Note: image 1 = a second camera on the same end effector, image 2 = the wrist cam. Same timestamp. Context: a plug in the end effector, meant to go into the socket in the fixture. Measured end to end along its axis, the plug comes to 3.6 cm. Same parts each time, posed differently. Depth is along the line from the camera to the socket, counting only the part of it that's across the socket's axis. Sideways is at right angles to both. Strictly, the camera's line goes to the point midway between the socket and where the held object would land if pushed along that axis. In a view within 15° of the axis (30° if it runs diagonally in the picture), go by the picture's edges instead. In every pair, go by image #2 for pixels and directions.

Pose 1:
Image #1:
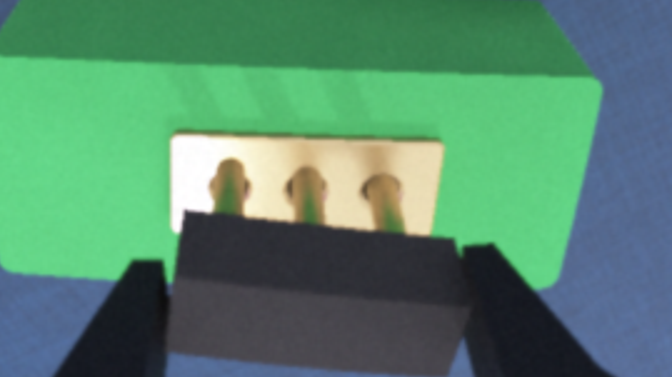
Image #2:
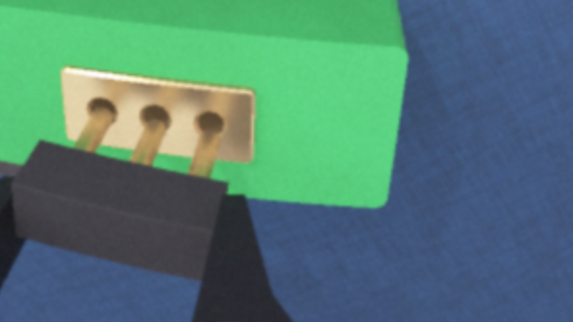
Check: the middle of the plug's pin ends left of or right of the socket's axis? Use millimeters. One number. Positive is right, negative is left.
0.9

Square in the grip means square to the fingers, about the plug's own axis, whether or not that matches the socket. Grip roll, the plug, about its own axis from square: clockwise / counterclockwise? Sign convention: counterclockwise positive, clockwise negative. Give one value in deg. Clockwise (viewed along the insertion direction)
-11

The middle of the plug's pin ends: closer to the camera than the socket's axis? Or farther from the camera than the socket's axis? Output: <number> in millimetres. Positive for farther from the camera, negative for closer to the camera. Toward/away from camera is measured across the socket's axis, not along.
2.3
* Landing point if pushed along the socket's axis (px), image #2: [155, 128]

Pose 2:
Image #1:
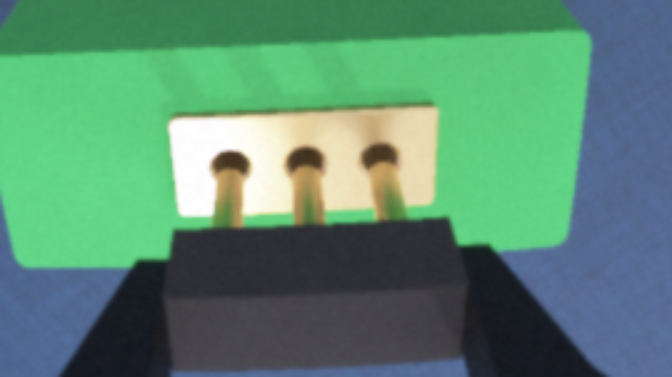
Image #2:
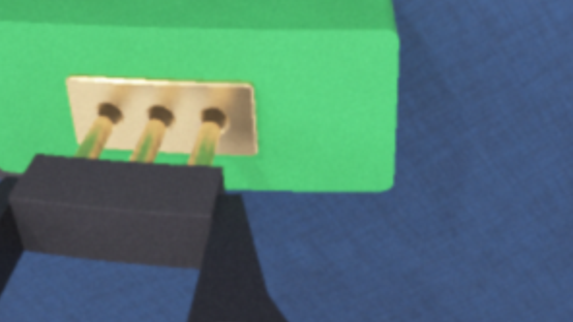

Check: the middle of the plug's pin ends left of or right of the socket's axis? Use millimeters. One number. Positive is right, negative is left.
0.0

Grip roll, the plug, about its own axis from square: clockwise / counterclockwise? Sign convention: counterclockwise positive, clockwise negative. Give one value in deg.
0

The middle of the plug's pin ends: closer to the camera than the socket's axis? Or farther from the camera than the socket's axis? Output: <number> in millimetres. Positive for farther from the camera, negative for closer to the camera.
0.0
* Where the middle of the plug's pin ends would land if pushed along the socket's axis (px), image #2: [159, 118]

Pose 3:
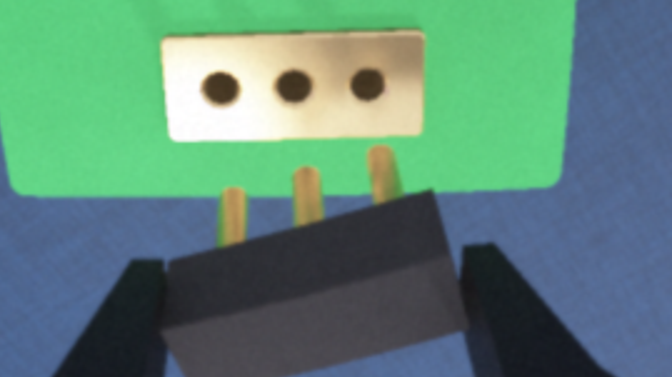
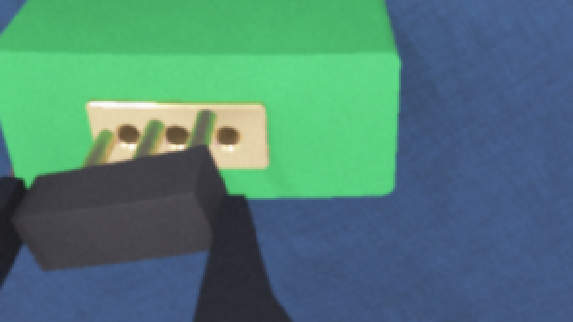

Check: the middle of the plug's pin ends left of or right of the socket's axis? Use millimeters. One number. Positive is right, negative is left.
-5.2

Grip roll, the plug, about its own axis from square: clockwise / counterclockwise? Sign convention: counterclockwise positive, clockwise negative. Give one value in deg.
16

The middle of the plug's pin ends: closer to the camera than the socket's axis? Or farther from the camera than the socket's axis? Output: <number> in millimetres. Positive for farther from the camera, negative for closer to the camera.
-9.3
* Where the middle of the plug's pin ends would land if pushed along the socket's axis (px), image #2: [164, 100]

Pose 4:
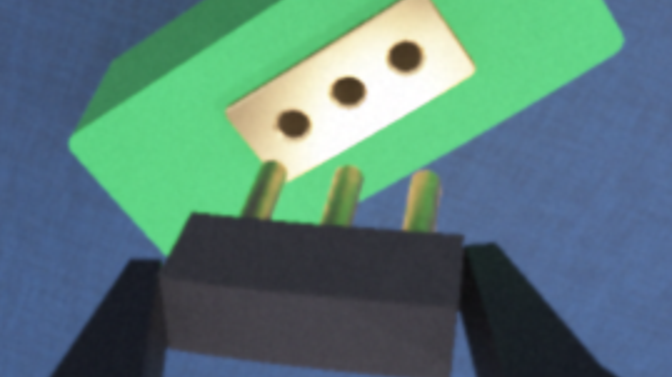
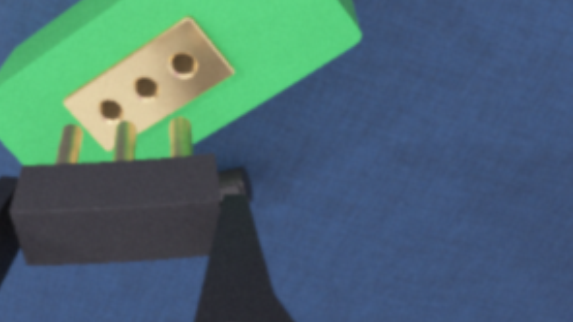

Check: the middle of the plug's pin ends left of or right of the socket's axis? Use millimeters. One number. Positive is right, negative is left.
-1.4

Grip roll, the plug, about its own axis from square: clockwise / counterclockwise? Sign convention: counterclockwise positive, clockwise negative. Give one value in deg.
0

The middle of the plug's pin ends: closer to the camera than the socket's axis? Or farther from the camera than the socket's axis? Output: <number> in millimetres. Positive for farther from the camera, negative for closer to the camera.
-2.5
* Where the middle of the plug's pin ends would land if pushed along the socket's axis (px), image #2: [142, 79]

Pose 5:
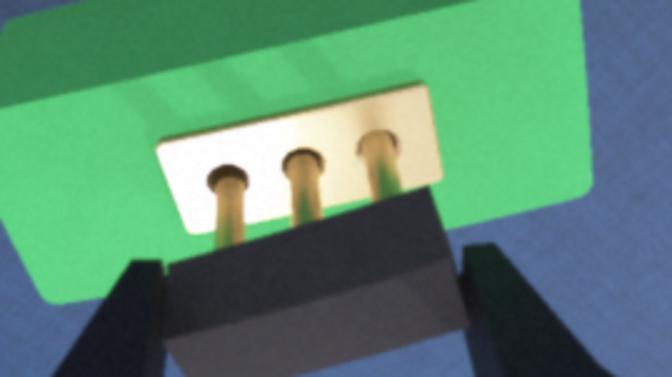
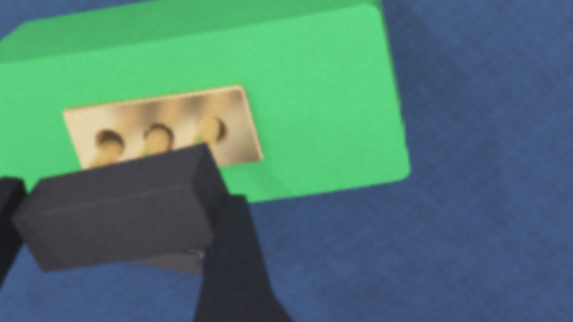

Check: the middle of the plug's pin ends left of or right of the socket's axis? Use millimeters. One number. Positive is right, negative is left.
0.0

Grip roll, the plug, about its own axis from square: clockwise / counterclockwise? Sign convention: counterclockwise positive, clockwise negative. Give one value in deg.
18

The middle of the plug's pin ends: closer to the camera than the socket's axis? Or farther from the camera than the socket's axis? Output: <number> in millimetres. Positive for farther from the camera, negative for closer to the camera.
-0.1
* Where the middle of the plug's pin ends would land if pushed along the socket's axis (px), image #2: [159, 137]
